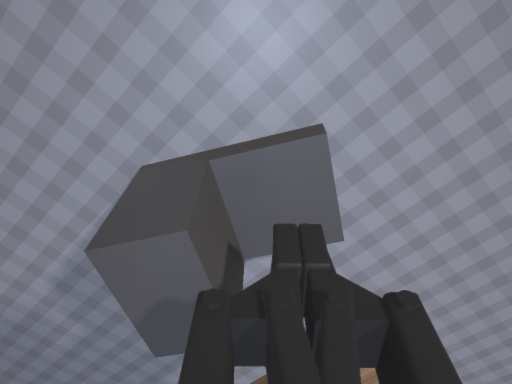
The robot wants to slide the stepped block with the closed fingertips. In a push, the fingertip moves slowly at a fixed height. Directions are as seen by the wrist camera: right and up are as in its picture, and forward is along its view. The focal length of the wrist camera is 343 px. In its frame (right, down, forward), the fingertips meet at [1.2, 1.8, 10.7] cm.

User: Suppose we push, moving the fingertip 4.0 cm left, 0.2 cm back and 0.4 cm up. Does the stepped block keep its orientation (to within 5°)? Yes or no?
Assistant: No
